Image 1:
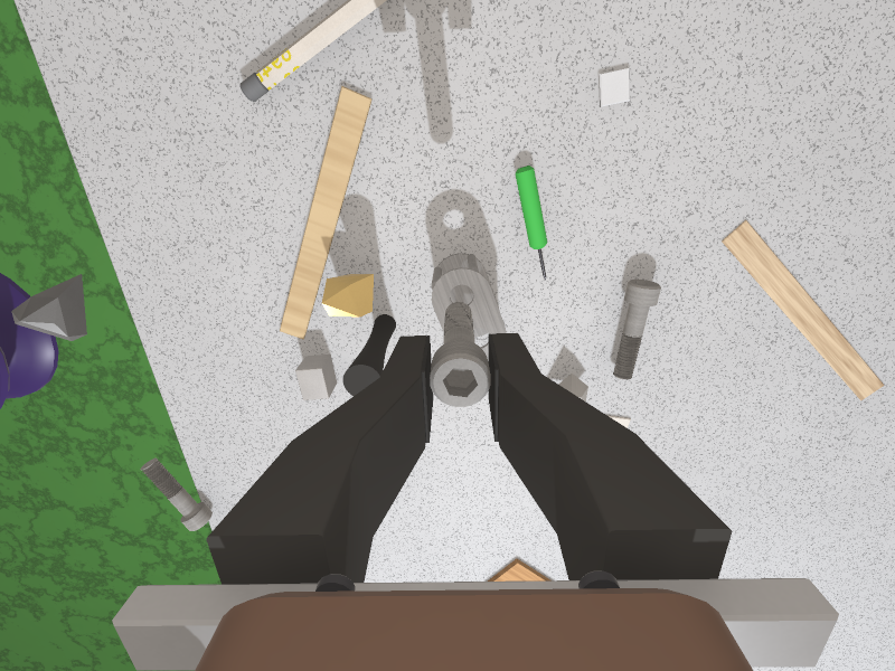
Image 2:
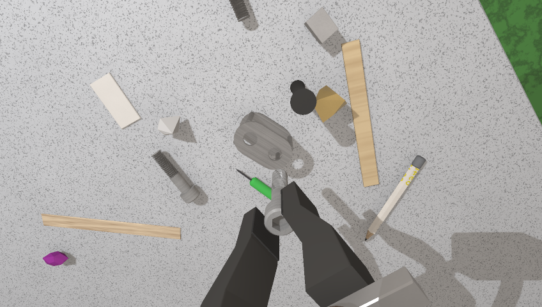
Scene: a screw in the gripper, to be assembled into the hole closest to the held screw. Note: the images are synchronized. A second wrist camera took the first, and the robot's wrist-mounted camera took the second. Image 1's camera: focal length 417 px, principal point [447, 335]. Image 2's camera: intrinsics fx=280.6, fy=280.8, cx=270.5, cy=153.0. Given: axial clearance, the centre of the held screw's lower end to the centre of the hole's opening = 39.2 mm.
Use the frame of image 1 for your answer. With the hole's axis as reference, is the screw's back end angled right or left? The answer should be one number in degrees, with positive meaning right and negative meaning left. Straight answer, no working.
-0.3
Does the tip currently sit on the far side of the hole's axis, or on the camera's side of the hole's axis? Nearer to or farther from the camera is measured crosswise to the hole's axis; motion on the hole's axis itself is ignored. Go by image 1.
camera's side
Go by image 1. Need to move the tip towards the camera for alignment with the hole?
no
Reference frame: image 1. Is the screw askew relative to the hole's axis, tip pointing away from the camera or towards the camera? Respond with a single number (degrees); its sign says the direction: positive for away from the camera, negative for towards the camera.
+0.9
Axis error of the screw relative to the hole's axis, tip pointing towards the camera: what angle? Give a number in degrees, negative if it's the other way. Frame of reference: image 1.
-0.9
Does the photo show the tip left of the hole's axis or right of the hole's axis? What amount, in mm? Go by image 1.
2.0 mm left
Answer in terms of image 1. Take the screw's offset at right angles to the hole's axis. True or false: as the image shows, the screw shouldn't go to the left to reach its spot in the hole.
True
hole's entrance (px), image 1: [461, 296]
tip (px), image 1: [458, 314]
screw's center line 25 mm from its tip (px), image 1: [459, 335]
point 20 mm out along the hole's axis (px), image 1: [462, 308]
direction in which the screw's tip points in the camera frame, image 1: [0.02, -0.38, 0.93]
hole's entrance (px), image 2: [275, 154]
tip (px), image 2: [279, 175]
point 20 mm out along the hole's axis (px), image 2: [274, 162]
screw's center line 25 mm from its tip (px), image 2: [280, 191]
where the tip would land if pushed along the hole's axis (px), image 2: [280, 156]
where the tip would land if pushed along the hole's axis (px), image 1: [457, 288]
